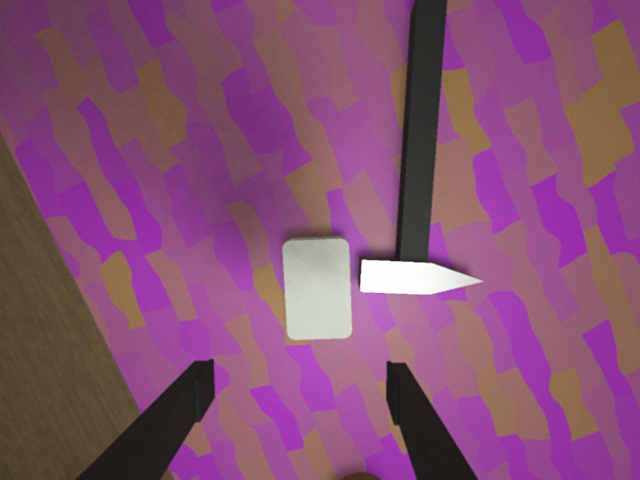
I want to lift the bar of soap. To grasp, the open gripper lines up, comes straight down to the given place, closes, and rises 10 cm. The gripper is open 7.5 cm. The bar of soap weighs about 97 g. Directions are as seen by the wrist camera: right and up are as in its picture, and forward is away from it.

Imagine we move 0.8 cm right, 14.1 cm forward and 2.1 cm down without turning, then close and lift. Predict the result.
It's held firmly, and lifts cleanly.

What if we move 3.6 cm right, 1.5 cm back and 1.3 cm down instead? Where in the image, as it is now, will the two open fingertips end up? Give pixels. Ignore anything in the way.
[292, 428] and [488, 431]

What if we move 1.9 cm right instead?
[258, 377] and [430, 379]
